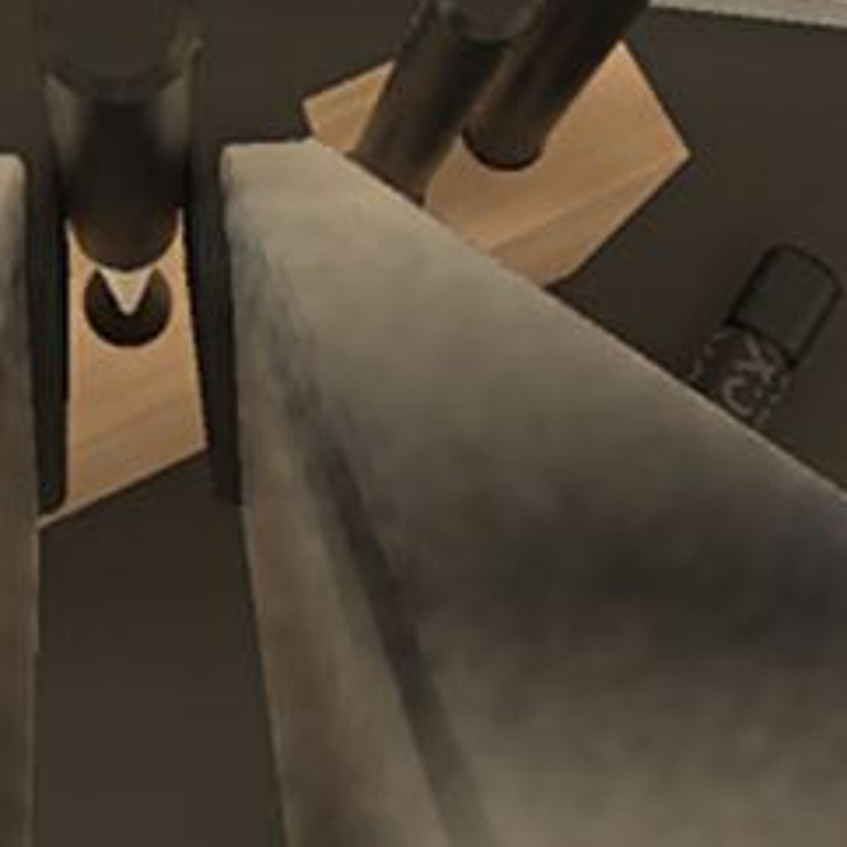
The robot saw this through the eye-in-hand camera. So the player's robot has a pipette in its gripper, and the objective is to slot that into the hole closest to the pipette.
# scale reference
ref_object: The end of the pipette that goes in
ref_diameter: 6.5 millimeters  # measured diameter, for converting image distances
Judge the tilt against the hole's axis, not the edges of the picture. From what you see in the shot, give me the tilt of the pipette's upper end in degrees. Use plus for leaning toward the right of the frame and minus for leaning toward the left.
-2°

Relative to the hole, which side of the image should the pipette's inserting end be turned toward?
Left

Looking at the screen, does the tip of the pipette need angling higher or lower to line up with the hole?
Lower

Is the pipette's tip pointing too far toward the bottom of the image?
No

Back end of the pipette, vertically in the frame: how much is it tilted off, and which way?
5°, down

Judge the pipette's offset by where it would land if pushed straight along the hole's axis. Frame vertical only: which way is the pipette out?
Toward the bottom
